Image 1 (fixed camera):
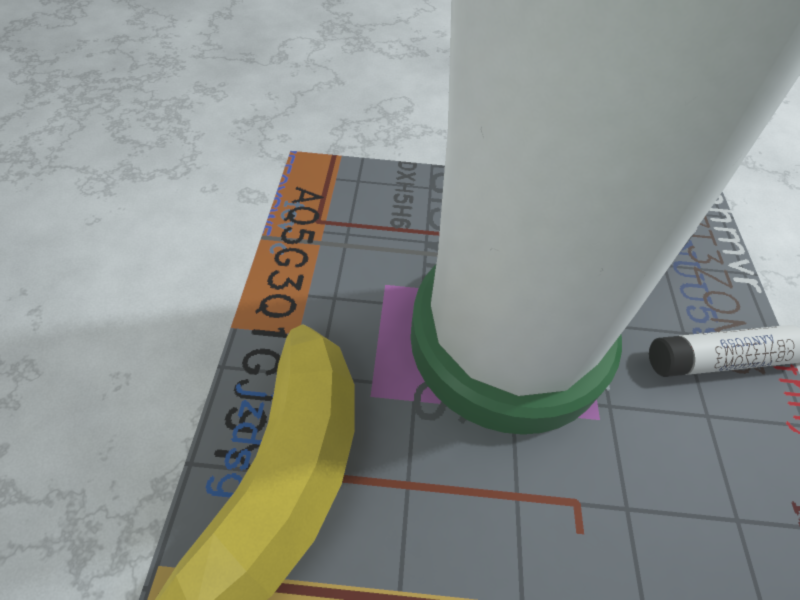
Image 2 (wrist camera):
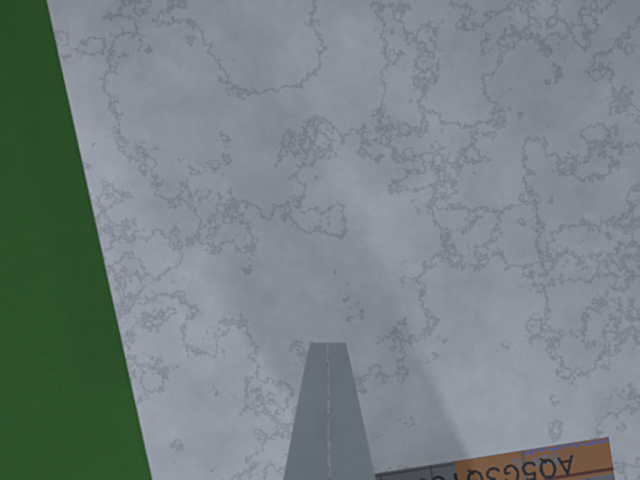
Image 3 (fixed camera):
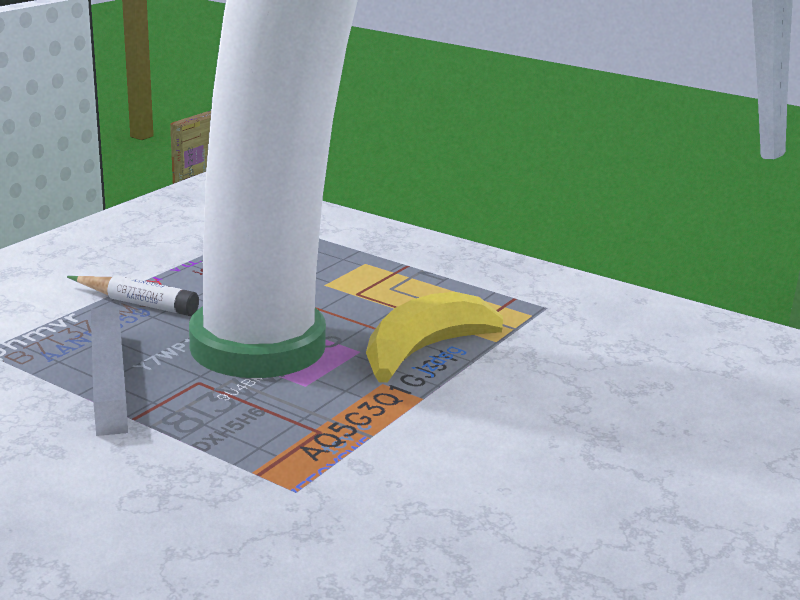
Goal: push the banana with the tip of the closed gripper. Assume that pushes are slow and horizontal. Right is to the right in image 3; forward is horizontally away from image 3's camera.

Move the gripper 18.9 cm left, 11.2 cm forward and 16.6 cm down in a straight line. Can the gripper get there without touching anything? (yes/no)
no
